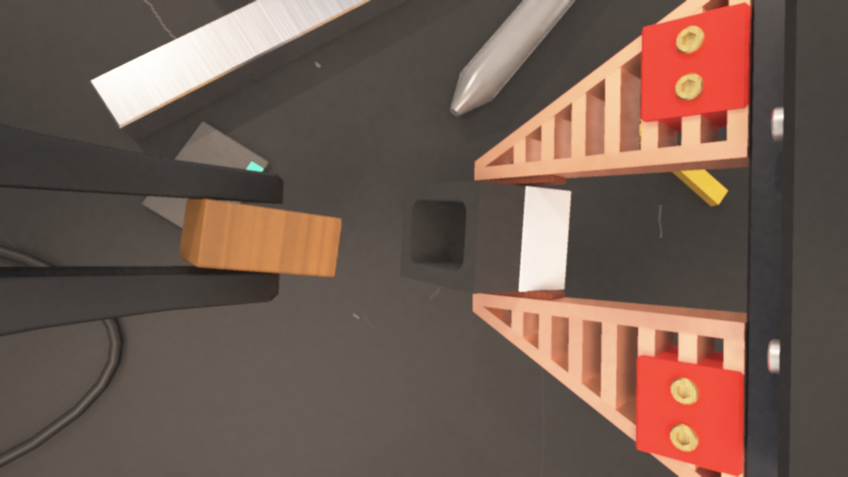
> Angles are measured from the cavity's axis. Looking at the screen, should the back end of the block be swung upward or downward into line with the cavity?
downward

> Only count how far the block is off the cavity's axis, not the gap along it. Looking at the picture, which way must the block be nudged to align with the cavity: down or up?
Up

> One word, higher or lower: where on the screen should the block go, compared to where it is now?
higher

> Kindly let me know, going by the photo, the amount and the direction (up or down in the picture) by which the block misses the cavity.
Down, 2.9 mm

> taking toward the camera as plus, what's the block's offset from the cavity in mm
+2.1 mm
